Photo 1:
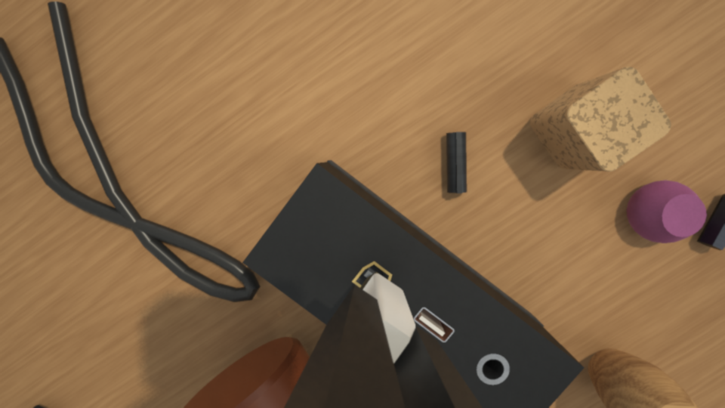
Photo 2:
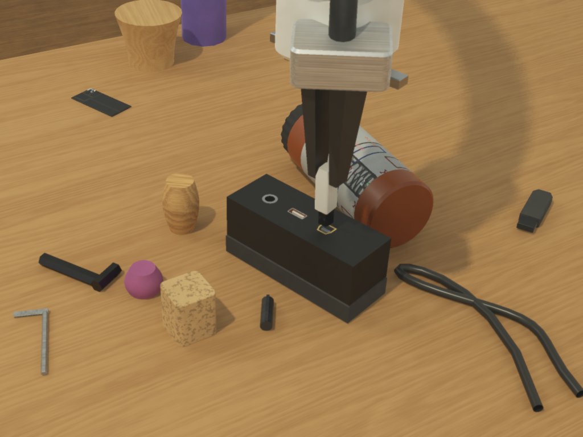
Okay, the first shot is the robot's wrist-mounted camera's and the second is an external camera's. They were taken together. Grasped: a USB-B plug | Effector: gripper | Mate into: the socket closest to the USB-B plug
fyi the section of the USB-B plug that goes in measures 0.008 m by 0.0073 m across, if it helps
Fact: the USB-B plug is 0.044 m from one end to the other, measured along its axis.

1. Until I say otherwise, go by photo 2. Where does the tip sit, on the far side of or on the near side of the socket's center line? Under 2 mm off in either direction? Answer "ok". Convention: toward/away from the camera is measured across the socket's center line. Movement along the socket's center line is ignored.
ok
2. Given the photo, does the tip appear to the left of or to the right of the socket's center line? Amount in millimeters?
1 mm left
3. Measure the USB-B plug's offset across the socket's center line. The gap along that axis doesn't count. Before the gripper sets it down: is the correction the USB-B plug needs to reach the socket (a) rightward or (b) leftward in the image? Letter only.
a
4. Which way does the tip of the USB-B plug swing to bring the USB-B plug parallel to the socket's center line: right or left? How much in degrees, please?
2° left
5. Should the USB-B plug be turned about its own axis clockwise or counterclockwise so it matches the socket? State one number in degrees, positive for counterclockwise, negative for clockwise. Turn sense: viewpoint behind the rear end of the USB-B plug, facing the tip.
-3
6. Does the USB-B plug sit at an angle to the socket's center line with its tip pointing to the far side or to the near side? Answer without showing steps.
Far side
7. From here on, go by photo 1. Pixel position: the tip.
(376, 286)
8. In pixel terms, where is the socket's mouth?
(373, 279)
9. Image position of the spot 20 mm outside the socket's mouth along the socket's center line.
(374, 301)
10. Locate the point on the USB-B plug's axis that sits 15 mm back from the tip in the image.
(378, 301)
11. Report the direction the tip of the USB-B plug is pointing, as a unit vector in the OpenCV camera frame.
[-0.01, -0.07, 1.00]
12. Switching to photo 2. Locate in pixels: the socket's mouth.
(325, 228)
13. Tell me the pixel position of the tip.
(325, 222)
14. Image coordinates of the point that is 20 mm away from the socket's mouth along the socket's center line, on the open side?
(327, 203)
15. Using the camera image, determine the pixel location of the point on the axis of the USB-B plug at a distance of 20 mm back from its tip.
(326, 197)
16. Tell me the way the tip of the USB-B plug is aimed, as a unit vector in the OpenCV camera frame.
[-0.01, 0.79, 0.62]
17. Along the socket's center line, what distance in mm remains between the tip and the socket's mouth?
4 mm
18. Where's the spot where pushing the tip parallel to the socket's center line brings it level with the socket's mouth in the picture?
(324, 228)
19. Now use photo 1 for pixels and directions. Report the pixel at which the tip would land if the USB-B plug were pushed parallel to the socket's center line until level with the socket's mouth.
(376, 282)
